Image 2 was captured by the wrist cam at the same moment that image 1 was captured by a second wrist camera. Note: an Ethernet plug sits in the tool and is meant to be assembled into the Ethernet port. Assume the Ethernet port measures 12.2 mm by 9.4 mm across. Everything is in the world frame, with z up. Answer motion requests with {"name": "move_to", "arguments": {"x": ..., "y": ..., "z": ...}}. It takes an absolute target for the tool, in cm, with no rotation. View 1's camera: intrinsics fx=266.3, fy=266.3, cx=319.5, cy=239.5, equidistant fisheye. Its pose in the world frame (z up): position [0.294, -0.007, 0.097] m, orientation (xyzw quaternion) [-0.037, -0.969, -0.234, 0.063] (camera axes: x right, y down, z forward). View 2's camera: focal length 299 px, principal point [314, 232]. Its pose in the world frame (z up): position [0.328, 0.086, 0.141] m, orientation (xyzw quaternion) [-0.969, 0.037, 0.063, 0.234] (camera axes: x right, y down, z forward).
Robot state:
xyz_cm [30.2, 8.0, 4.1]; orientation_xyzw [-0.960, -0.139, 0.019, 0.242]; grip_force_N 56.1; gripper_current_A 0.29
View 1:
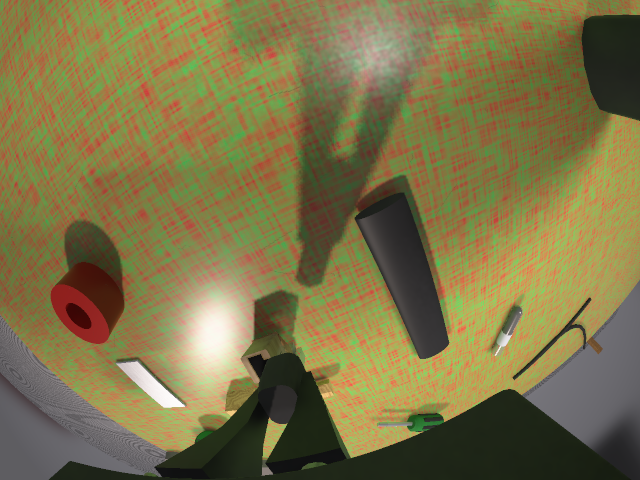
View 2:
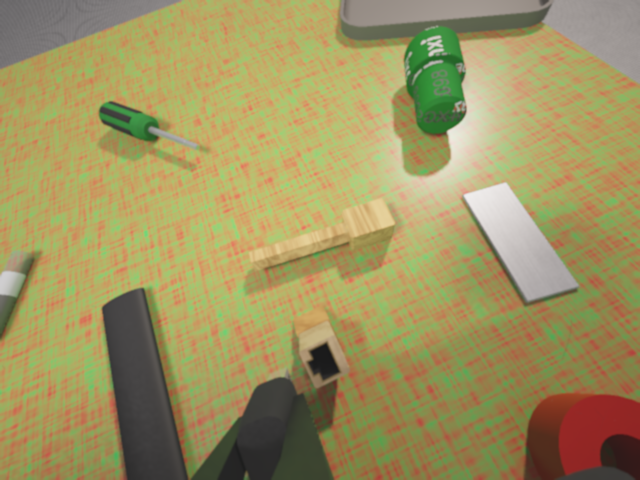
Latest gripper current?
0.29 A
